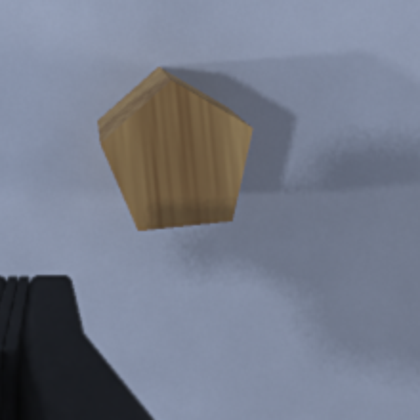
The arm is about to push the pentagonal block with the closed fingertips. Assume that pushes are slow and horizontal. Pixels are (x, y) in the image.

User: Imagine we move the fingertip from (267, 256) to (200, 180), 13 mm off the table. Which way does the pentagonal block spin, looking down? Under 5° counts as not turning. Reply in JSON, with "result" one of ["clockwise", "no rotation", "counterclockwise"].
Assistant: {"result": "no rotation"}
